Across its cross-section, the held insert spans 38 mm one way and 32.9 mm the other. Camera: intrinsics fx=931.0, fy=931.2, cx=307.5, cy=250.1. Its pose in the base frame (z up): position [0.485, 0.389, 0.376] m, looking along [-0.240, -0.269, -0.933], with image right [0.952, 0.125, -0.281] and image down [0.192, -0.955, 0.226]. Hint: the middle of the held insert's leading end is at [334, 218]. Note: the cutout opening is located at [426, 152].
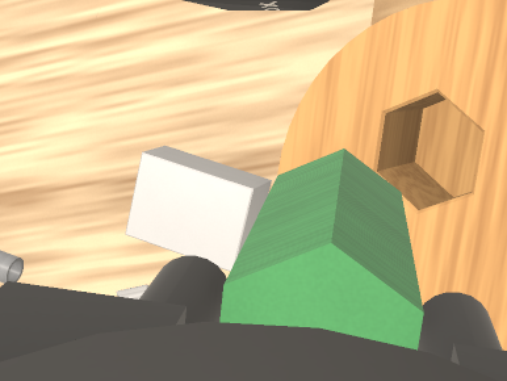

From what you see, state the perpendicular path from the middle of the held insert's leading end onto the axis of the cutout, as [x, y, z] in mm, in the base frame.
[0.5, 12.6, 0.1]
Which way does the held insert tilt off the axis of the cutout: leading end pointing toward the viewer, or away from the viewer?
Away
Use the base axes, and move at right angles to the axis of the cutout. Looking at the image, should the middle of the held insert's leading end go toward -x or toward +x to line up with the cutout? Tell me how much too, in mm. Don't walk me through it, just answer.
0 mm
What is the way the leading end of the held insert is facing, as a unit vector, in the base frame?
[-0.23, 0.00, -0.97]
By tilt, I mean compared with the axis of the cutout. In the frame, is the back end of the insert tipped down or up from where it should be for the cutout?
down
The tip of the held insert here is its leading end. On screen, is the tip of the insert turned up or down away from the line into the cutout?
up
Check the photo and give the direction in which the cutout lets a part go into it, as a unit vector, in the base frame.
[0.22, 0.00, -0.98]
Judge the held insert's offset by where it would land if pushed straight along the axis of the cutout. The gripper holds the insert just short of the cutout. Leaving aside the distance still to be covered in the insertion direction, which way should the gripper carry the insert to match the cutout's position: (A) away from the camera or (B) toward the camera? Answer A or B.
B
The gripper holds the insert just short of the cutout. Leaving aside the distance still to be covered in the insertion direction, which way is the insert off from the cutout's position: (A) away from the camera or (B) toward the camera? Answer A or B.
A
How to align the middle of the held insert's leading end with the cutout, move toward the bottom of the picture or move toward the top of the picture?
Up
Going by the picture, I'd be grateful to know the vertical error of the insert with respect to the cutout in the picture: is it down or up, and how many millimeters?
Down, 11 mm
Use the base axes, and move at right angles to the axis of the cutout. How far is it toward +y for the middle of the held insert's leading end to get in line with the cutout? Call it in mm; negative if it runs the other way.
13
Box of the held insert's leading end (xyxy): [270, 151, 399, 282]
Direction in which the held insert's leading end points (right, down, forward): [0.06, -0.26, 0.96]
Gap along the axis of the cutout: 60 mm
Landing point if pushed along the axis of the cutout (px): [419, 190]
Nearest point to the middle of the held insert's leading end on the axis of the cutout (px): [342, 172]
